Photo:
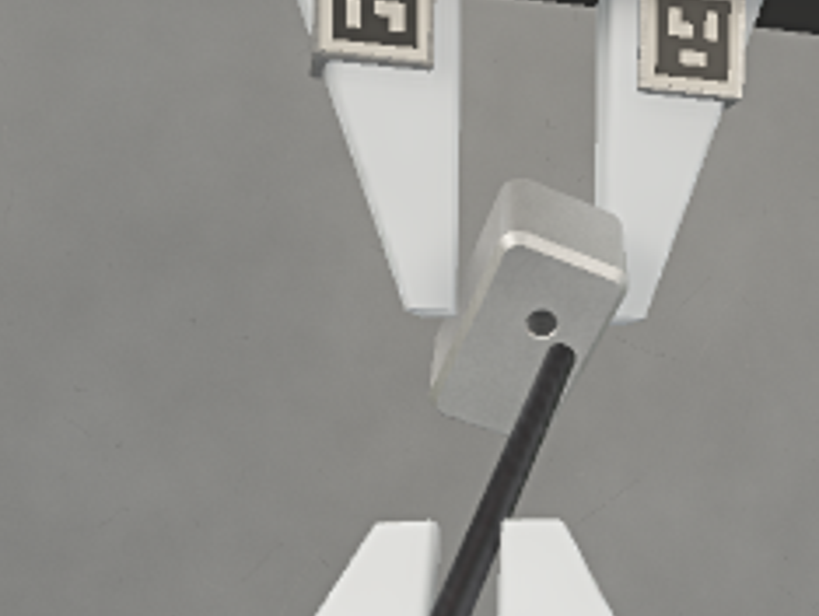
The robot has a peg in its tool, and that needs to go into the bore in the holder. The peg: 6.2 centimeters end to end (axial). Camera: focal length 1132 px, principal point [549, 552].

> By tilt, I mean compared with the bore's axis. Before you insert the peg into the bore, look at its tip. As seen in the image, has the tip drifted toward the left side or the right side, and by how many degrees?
The right side, 14 degrees

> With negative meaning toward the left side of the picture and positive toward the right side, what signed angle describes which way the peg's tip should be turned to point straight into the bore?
-14°

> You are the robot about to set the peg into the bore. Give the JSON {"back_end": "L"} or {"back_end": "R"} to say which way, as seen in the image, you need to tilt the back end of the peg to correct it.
{"back_end": "R"}

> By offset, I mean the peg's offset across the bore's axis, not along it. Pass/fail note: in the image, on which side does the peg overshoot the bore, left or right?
Right

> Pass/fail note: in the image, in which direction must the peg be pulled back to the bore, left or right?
Left

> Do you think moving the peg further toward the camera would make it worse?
Yes

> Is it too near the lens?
Yes

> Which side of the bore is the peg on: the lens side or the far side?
the lens side
